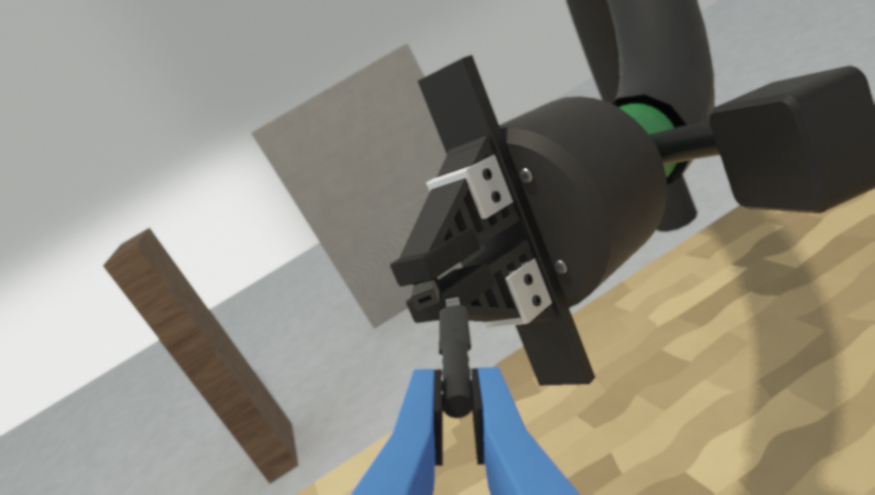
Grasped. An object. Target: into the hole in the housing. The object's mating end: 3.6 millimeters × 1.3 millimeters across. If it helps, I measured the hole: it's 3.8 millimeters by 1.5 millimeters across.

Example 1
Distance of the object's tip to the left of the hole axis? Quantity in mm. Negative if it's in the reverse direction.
-7.9
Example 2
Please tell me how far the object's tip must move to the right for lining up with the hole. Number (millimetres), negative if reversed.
-7.9
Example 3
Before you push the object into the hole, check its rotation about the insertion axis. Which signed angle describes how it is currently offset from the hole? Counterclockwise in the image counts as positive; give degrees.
-12°
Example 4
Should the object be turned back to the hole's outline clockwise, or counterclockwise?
counterclockwise
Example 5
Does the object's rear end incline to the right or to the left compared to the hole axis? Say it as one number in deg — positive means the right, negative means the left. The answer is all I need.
0
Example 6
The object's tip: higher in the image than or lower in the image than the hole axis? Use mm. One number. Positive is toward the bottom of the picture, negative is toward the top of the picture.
0.2
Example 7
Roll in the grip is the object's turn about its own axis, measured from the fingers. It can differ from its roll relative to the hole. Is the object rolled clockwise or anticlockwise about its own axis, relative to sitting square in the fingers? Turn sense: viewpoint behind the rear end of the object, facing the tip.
anticlockwise
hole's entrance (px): x=424, y=299
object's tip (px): x=452, y=300
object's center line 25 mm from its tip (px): x=453, y=326
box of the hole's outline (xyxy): [417, 294, 432, 304]
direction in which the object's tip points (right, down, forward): [0.02, -0.19, 0.98]
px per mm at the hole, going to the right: 3.5
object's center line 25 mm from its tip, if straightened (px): x=453, y=326
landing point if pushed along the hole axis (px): x=452, y=300
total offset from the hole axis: 7.9 mm
